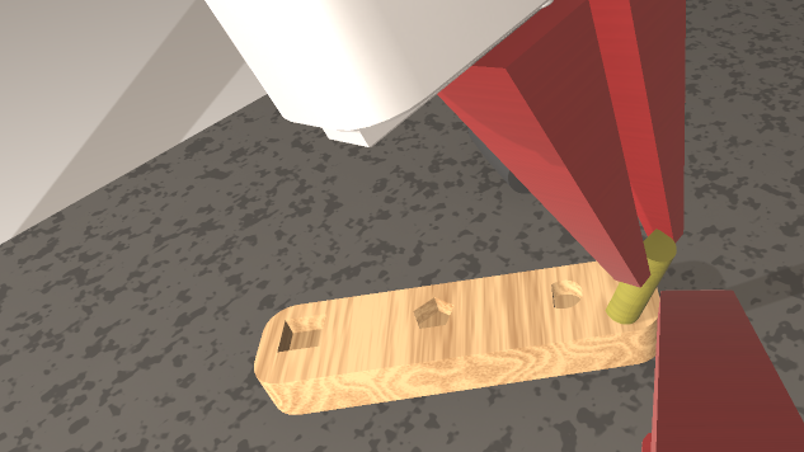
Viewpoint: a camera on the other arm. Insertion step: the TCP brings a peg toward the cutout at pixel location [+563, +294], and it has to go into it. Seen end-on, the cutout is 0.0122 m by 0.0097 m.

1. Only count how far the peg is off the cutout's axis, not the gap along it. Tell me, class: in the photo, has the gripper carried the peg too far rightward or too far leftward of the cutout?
It has carried it too far rightward.

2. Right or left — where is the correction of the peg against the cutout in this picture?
Left

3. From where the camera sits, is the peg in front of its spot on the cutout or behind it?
in front

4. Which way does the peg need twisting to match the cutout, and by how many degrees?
Counterclockwise, 43°

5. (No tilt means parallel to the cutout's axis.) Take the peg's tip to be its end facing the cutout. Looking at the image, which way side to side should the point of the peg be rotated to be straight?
Right

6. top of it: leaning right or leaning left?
right

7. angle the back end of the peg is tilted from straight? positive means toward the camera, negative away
+8°

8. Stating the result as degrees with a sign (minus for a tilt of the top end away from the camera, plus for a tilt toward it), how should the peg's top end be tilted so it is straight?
-8°
